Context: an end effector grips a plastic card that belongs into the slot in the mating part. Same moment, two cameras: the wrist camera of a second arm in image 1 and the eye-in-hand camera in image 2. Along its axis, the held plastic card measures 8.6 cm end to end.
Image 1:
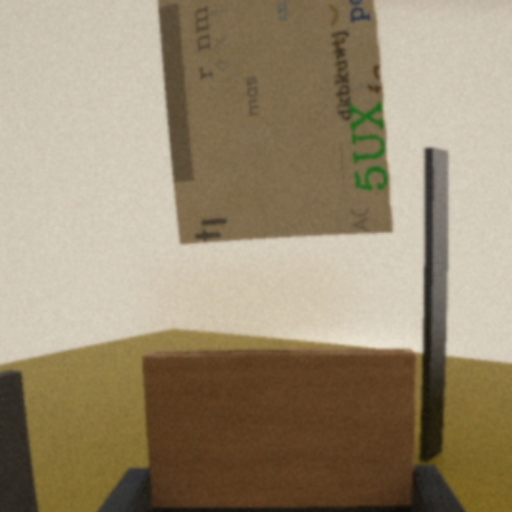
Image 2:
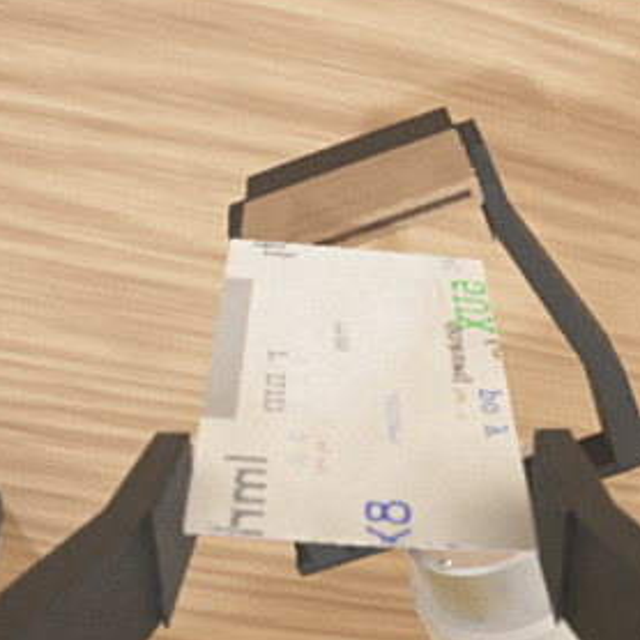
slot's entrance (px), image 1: [279, 351]
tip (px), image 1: [279, 237]
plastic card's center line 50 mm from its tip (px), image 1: [260, 22]
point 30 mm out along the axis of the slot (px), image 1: [277, 214]
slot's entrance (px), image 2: [360, 231]
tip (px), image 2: [357, 250]
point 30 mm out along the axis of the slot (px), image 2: [369, 289]
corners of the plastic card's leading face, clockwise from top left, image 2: [238, 239], [475, 259], [474, 262], [237, 242]
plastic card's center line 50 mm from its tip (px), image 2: [359, 395]
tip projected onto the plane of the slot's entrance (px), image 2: [351, 205]
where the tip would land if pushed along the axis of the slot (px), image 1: [280, 346]
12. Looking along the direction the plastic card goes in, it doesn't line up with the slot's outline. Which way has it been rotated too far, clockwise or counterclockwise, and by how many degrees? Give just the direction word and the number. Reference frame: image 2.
clockwise 26
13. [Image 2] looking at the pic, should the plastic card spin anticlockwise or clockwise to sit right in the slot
anticlockwise
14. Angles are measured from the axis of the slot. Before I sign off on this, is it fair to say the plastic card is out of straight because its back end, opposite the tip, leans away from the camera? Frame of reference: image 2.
Yes
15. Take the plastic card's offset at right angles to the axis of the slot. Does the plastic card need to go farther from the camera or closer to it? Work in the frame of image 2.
Farther from the camera, by 7.0 mm.
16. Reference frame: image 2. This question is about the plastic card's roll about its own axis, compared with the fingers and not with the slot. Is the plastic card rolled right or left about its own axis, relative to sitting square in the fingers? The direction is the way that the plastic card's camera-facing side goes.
right
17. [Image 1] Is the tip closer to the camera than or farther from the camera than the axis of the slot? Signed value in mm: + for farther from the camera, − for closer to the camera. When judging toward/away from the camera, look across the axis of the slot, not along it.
7.1
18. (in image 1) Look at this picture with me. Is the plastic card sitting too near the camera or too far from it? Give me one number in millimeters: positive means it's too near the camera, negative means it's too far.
-7.1 mm
